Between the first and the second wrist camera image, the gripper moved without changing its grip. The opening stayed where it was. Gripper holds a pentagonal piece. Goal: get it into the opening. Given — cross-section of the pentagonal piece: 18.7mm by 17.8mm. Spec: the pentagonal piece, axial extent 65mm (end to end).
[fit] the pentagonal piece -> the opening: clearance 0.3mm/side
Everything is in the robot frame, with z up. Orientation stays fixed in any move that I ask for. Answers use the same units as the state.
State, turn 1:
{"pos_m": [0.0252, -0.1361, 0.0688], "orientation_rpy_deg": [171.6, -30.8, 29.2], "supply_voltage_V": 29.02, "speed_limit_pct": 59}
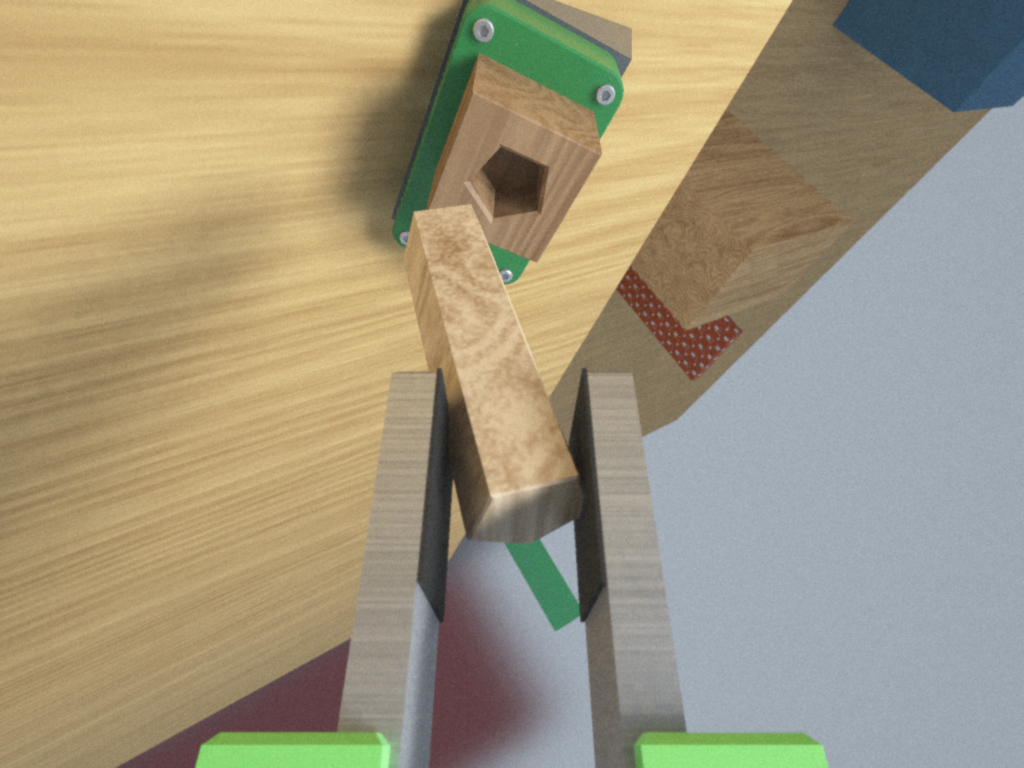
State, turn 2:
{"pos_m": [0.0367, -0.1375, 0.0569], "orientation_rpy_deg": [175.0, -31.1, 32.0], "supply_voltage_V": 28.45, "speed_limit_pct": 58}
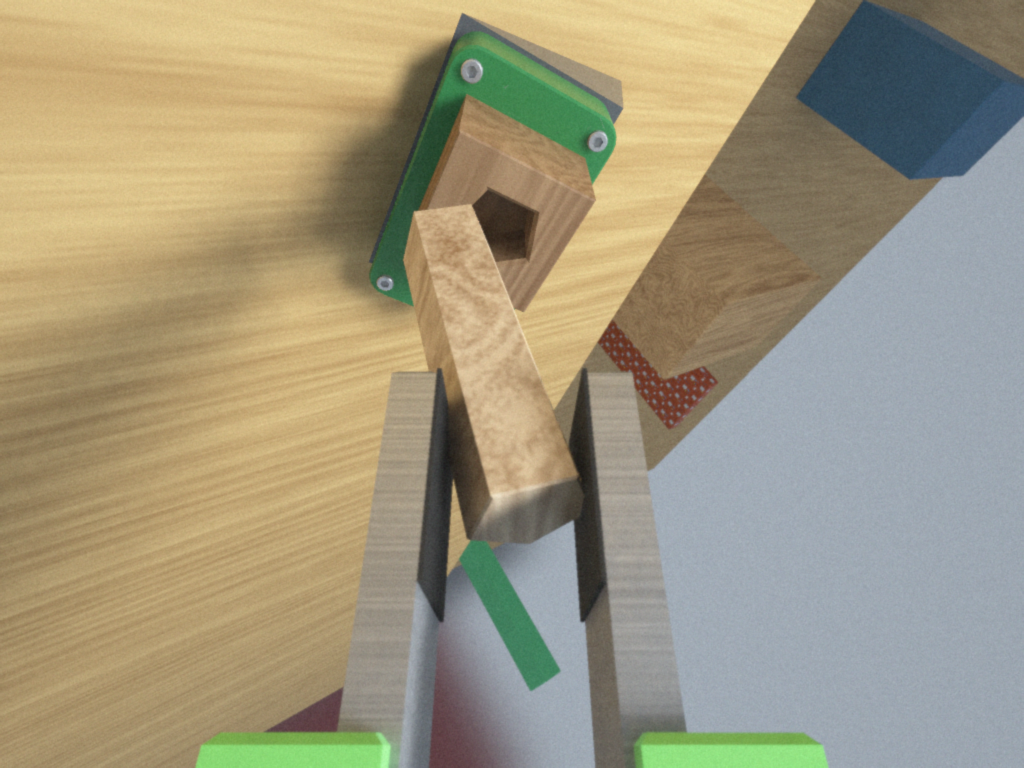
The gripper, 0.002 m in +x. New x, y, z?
[0.0387, -0.1375, 0.0569]
